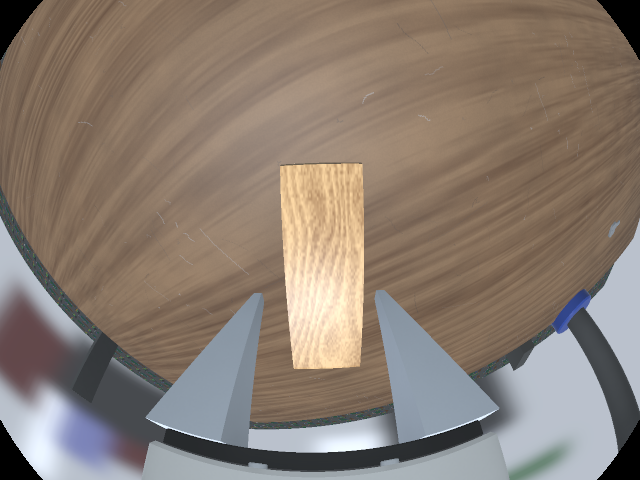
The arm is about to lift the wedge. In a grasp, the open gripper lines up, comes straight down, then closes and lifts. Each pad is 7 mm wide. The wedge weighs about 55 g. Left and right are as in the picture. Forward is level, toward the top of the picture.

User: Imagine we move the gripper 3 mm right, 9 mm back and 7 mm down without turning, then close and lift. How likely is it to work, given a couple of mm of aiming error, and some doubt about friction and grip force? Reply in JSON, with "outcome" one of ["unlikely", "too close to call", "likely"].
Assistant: {"outcome": "likely"}
